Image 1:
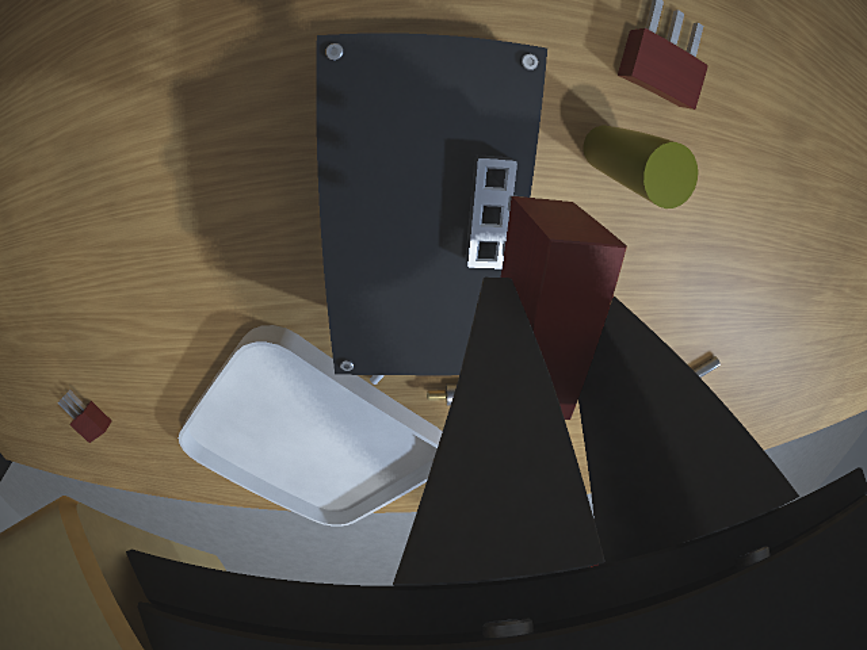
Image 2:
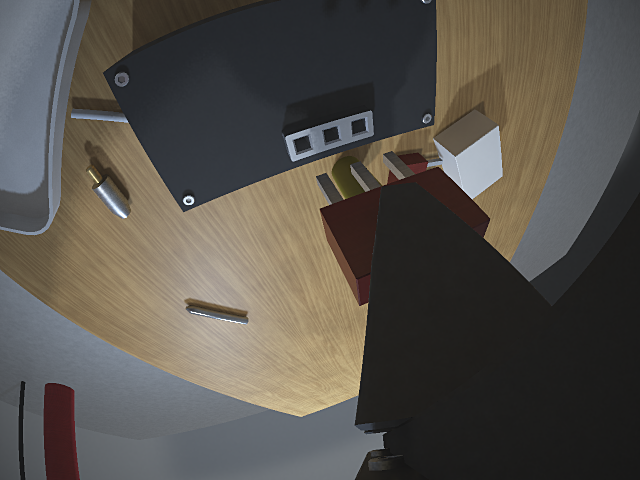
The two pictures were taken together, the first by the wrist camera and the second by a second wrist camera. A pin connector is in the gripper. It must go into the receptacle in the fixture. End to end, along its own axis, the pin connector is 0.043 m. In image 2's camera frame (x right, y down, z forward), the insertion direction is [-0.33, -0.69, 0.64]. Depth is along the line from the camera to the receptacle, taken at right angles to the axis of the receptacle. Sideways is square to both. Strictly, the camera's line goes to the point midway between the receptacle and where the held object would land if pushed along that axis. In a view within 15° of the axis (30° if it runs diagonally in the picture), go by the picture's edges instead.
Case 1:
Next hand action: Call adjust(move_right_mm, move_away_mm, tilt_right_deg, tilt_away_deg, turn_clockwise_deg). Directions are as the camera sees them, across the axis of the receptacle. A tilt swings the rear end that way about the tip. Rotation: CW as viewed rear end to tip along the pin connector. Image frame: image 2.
adjust(0.7, 0.4, 0, 0, 0)

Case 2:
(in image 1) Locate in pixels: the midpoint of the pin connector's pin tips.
[509, 247]

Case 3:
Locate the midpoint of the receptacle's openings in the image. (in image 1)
[491, 216]

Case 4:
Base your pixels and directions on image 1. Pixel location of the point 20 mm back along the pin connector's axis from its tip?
[530, 283]

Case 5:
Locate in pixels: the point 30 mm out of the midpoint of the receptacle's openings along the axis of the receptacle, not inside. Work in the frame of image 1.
[515, 254]

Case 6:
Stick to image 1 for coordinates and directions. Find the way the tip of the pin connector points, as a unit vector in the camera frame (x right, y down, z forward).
[-0.06, -0.55, 0.83]

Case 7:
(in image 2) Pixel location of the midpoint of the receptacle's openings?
[332, 135]

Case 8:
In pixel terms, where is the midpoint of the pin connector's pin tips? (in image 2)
[355, 167]

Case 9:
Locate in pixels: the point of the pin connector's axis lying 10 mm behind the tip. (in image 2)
[369, 184]

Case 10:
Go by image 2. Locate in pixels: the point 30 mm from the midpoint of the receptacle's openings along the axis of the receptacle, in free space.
[366, 176]

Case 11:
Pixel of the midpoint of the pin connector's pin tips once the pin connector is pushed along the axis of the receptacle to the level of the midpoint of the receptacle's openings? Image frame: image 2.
[330, 135]

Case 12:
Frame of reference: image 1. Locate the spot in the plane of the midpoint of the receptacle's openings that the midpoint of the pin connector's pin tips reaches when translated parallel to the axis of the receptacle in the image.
[491, 218]
